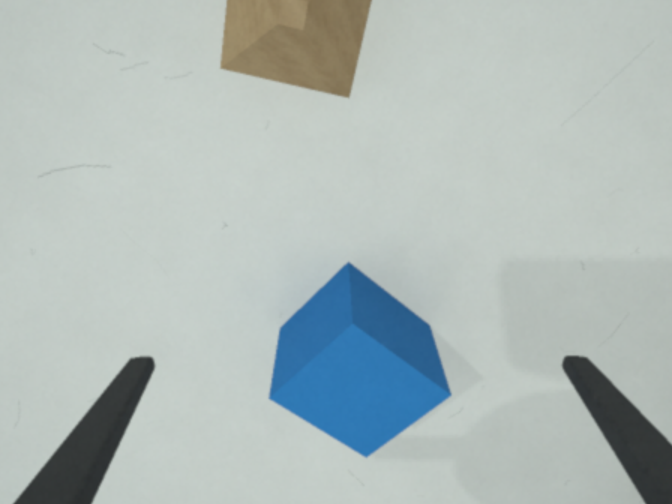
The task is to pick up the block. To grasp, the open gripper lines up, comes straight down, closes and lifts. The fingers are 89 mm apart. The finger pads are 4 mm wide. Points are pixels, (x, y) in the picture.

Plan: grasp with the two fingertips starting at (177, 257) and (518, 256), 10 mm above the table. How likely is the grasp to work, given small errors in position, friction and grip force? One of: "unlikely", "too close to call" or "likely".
unlikely
